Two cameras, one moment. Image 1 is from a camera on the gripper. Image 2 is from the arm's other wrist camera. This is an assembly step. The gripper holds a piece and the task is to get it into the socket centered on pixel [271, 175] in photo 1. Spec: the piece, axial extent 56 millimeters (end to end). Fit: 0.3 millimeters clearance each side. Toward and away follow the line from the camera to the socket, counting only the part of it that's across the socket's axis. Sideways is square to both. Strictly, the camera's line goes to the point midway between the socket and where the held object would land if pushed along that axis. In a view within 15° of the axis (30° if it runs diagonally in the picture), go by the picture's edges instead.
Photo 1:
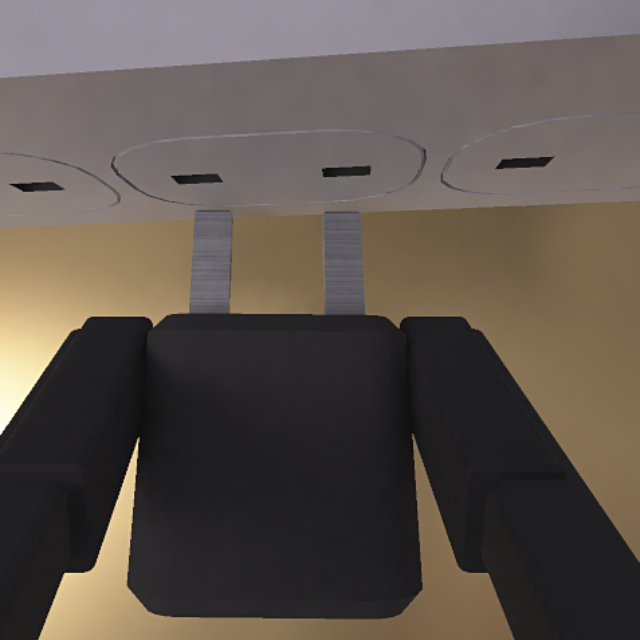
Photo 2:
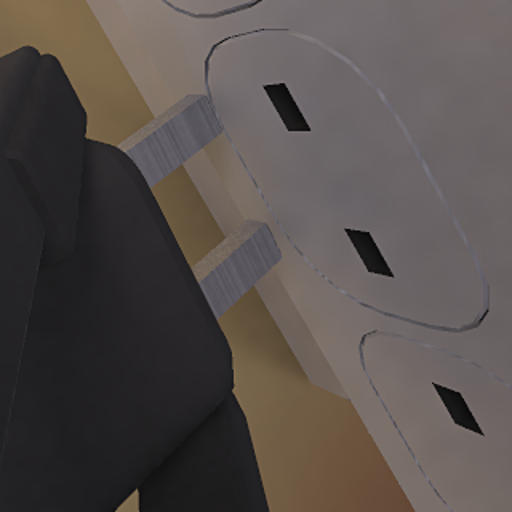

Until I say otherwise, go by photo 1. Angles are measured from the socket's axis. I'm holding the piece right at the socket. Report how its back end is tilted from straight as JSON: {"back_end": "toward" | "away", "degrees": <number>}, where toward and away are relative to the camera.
{"back_end": "toward", "degrees": 3}
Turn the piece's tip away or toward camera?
toward
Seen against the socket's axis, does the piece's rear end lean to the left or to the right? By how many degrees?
2° left
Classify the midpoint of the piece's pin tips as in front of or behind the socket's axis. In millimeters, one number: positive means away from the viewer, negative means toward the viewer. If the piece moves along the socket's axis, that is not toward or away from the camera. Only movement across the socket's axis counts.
18
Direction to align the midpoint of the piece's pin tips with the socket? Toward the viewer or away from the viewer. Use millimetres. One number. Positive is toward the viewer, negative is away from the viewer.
18
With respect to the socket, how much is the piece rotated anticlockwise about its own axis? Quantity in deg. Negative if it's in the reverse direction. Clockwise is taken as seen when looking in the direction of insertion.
-7
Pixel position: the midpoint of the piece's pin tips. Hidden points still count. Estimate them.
(277, 213)
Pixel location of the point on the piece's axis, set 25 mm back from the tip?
(276, 364)
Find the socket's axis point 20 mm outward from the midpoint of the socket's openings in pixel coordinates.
(273, 316)
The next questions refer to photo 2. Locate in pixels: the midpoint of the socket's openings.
(328, 180)
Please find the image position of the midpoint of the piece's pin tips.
(238, 174)
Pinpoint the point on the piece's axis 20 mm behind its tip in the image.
(139, 256)
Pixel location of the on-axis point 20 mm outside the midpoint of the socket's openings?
(217, 280)
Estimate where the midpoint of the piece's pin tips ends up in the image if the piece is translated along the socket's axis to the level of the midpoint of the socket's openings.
(244, 169)
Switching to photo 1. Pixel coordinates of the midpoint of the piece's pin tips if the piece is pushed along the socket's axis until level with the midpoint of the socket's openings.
(277, 205)
